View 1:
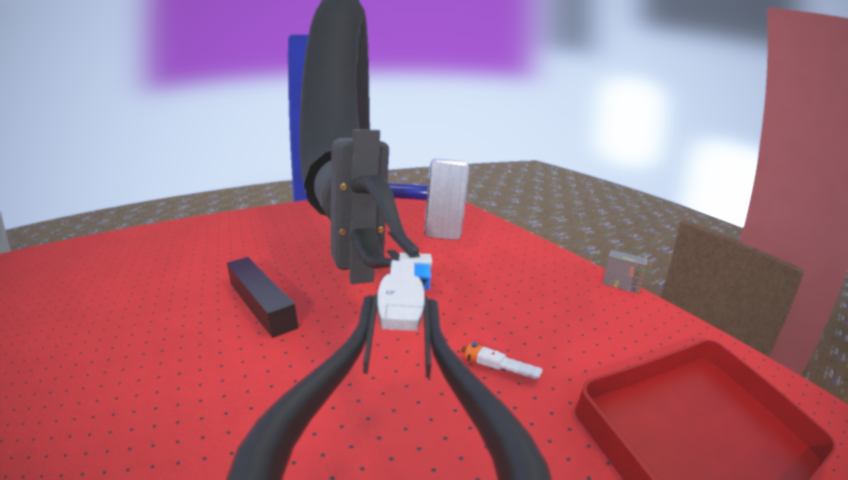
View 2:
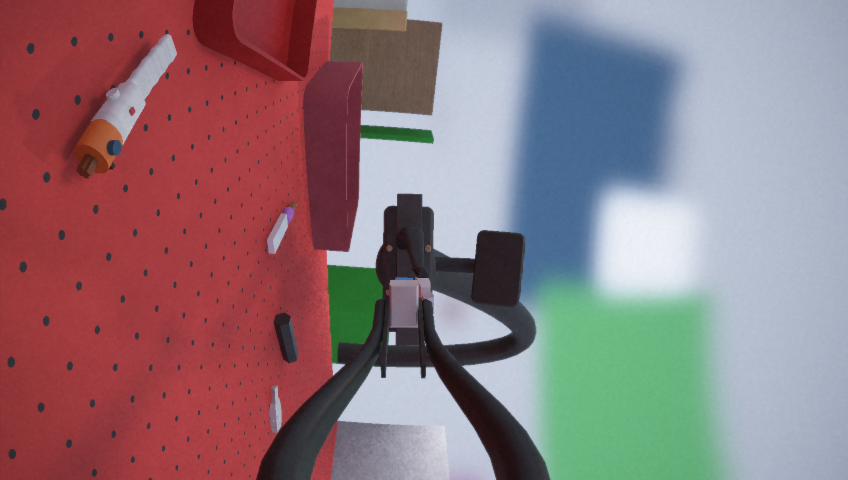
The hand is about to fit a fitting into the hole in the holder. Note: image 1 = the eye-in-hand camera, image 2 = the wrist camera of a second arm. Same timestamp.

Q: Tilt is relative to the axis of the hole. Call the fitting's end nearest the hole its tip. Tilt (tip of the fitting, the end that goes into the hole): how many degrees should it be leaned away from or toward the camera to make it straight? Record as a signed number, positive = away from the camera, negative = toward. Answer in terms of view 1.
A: 4°
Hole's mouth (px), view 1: [416, 282]
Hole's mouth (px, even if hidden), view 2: [403, 292]
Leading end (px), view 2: [429, 306]
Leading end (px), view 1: [402, 265]
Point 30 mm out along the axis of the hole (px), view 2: [404, 280]
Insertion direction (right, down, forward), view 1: [-0.06, -0.34, 0.94]
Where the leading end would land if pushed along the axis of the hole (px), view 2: [430, 309]
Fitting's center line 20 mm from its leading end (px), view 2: [423, 297]
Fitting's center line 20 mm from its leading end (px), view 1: [401, 289]
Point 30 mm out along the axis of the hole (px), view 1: [419, 317]

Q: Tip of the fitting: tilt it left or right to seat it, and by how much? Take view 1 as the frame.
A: Left by 2°

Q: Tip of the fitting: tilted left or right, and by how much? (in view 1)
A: Right by 2°

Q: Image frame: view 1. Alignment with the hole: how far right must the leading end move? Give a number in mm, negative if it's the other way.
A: 6

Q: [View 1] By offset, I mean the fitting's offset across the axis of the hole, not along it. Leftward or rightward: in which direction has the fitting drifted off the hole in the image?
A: Leftward

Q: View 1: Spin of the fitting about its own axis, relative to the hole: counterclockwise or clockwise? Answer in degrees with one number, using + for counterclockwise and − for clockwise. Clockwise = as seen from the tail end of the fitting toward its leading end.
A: 0
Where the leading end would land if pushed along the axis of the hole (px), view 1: [402, 260]
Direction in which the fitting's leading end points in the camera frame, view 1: [-0.03, -0.40, 0.92]
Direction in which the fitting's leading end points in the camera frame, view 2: [0.12, 0.04, -0.99]

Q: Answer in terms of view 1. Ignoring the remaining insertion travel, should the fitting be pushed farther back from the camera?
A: Yes.

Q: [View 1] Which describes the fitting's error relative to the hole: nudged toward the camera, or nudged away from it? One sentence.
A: It's nudged toward the camera.

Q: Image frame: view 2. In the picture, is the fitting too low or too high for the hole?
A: It's too low in the picture.

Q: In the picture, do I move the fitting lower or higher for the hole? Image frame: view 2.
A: Move it higher in the picture.

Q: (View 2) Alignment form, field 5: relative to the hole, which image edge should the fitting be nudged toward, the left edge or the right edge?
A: Left edge

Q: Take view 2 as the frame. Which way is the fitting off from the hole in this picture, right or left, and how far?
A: Right, 11 mm
